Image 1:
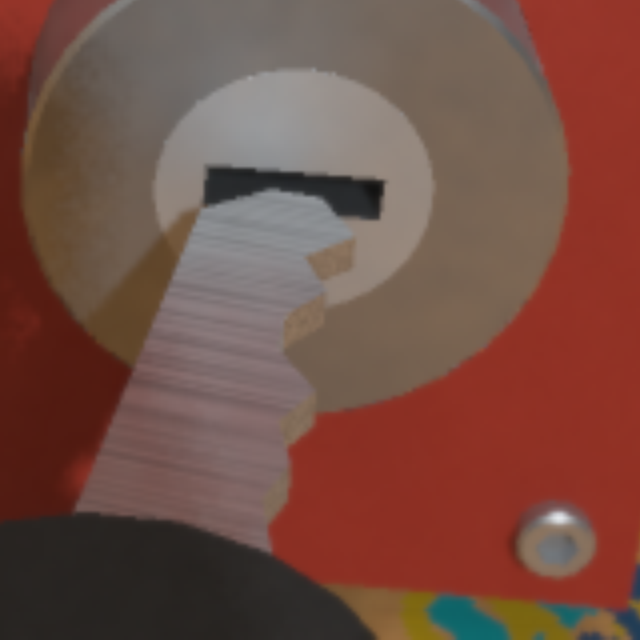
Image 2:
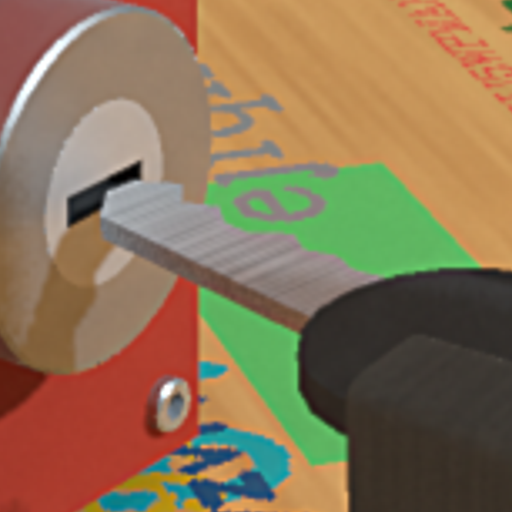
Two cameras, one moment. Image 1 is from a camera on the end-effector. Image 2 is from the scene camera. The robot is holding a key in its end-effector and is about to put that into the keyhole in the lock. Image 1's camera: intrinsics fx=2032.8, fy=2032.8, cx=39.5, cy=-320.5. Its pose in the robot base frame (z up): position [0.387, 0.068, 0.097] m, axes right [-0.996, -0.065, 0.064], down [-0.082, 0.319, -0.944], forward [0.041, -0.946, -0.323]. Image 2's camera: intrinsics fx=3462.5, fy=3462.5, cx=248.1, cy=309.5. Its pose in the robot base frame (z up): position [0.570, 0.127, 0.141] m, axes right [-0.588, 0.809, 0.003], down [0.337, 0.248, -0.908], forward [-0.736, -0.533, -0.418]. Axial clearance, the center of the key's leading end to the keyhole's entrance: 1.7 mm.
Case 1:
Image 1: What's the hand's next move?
Tilt the key's back end 14 deg to the right and 3 deg away from the viewer, pivoting on its tip. Twist it 3 deg clockwise, as seen from its back end. Then guide it straight in.
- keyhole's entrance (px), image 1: (293, 192)
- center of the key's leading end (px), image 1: (295, 209)
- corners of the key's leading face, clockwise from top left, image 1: (271, 189), (321, 198), (319, 229), (269, 220)
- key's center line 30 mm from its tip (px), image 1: (159, 609)
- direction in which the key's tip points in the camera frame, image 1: [0.29, -0.29, 0.91]
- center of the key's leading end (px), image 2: (121, 197)
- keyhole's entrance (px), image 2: (104, 193)
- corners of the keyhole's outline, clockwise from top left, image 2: (66, 197), (141, 158), (141, 188), (67, 228)
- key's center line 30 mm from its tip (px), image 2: (384, 321)
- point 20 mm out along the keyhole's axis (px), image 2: (317, 253)
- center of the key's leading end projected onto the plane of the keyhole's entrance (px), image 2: (104, 192)
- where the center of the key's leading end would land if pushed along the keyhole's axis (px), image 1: (293, 191)
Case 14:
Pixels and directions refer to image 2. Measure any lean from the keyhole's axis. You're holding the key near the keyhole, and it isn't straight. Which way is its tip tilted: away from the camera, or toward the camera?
away
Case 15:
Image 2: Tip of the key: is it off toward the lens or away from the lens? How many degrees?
Away from the lens, 13°
